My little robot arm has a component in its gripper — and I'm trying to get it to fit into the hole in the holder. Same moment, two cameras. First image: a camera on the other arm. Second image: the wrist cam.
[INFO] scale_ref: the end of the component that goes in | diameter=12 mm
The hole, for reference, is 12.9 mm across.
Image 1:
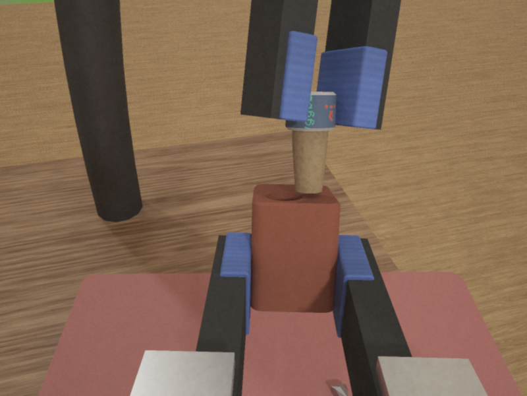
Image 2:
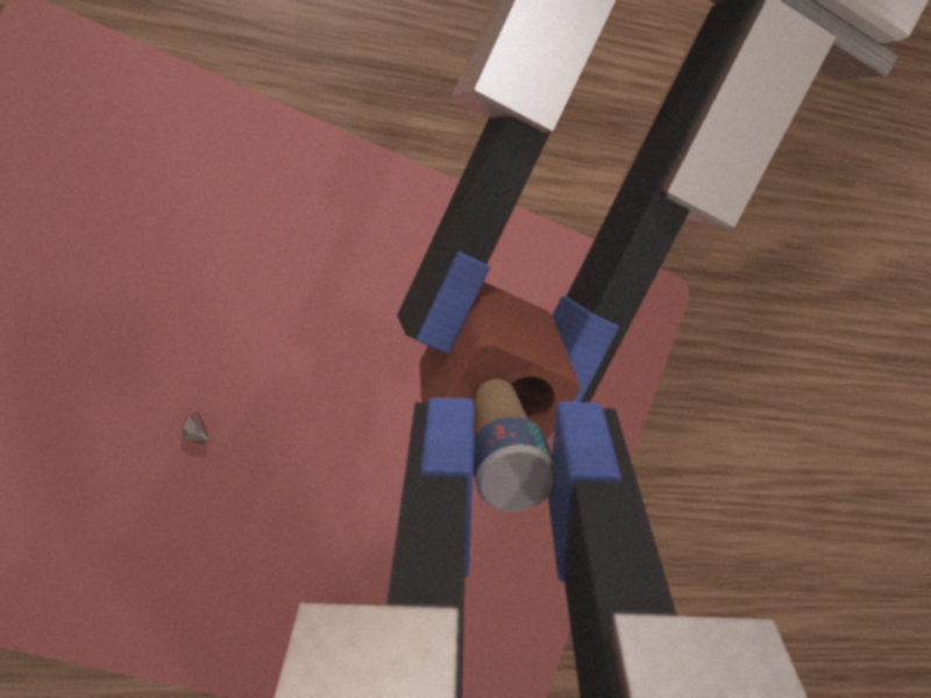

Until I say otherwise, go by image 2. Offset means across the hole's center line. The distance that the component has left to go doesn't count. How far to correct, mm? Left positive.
-8 mm

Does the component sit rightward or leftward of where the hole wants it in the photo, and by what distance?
Leftward, 8 mm

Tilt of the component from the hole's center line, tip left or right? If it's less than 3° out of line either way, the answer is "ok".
ok

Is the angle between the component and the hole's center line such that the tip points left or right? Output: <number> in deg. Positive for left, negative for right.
1

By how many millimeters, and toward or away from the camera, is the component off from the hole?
4 mm toward the camera.

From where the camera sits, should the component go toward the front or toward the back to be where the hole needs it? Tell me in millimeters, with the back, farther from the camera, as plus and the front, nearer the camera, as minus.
+4 mm
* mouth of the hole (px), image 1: (283, 196)
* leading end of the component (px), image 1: (308, 190)
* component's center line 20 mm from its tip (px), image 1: (309, 132)
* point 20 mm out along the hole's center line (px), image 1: (285, 138)
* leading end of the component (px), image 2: (495, 396)
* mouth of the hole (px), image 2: (528, 399)
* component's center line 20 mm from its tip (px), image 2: (507, 443)
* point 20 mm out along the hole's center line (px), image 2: (542, 446)
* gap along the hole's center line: 2 mm
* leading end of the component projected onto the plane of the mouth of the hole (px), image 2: (494, 391)
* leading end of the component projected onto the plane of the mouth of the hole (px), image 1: (308, 196)
